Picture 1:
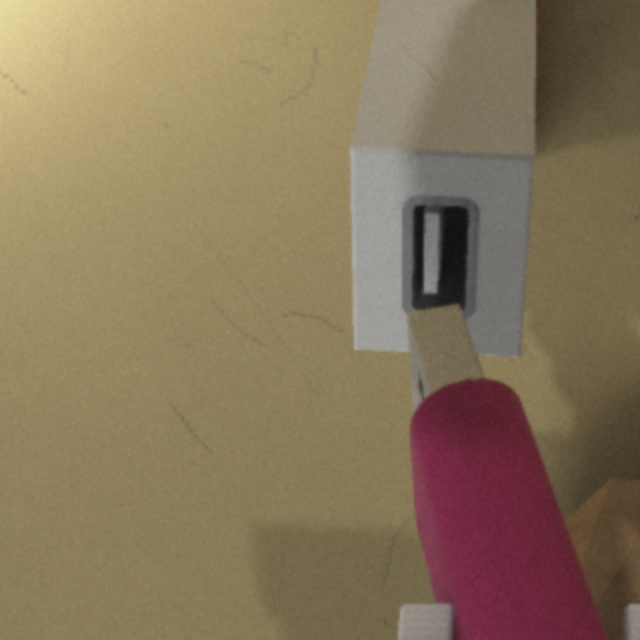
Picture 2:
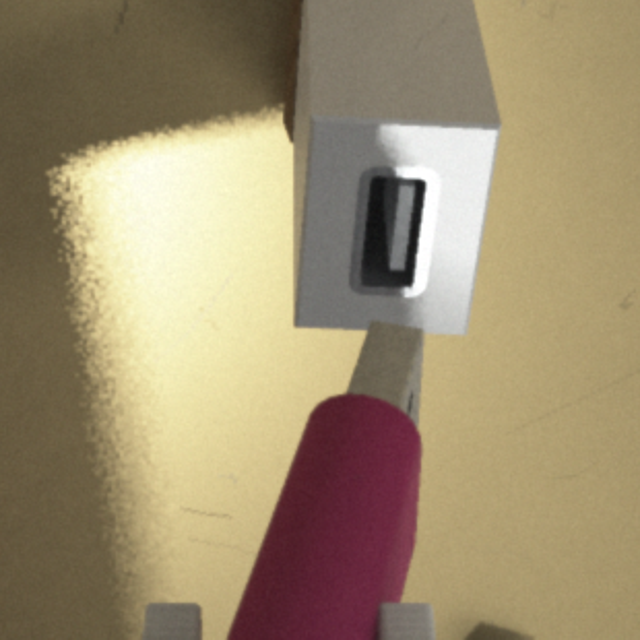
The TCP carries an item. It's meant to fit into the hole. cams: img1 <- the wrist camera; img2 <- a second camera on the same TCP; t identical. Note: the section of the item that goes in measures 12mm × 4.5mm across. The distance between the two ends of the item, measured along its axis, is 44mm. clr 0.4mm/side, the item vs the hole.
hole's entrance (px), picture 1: [439, 259]
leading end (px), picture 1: [435, 360]
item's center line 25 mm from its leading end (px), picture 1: [506, 592]
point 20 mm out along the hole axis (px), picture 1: [425, 403]
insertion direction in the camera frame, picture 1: [0.00, -0.55, 0.84]
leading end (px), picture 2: [395, 378]
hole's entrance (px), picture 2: [392, 233]
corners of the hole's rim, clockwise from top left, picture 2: [370, 175], [428, 178], [413, 288], [358, 285]
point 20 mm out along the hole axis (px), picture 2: [407, 381]
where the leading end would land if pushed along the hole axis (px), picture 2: [383, 253]
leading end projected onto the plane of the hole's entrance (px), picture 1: [446, 240]
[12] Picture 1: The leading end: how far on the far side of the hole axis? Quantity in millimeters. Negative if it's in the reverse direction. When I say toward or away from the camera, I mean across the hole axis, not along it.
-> -2.4
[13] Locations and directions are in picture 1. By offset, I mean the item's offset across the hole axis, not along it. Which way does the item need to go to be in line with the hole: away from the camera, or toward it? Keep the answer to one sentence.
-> It needs to go away from the camera.
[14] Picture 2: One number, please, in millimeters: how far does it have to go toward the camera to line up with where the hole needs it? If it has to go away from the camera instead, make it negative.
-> +2.2 mm
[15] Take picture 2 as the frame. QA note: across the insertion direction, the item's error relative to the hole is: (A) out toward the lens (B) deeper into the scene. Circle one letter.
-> B
